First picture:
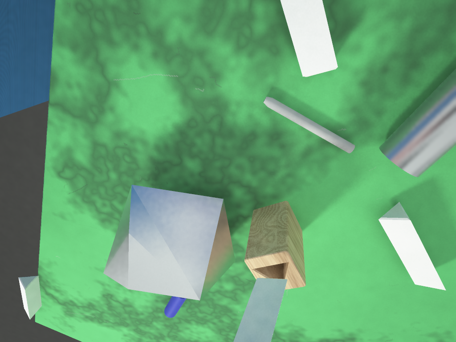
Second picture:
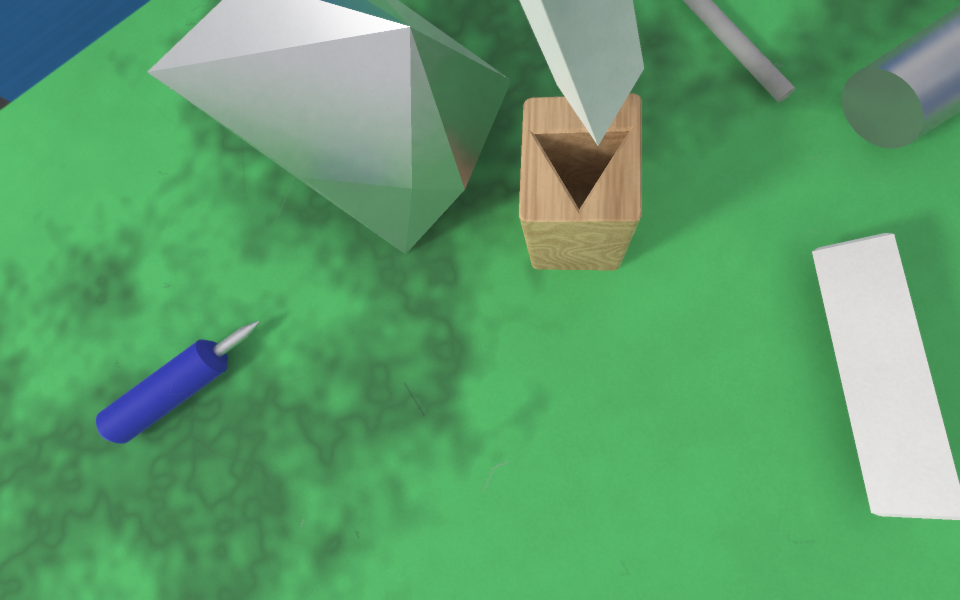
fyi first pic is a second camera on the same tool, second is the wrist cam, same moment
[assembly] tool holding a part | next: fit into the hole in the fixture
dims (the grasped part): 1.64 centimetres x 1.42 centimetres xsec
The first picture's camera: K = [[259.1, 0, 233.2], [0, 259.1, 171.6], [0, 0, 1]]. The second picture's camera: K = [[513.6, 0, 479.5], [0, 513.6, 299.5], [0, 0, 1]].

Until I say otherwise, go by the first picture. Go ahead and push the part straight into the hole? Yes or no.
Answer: No. Swing the part's back end 13° to the right and 5° toward the viewer, pivoting on its tip. Move the part 6 mm away from the viewer. Then slide it straight in.
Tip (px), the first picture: (275, 283)
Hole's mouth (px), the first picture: (275, 273)
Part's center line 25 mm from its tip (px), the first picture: (260, 335)
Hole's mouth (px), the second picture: (580, 156)
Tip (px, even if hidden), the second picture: (599, 102)
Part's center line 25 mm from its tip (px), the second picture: (569, 9)
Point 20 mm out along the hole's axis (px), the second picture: (583, 103)
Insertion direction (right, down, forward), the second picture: [0.16, 0.18, 0.97]
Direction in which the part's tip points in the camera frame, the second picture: [0.39, 0.19, 0.90]
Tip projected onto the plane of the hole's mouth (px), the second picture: (596, 130)
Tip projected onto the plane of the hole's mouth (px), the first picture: (276, 265)
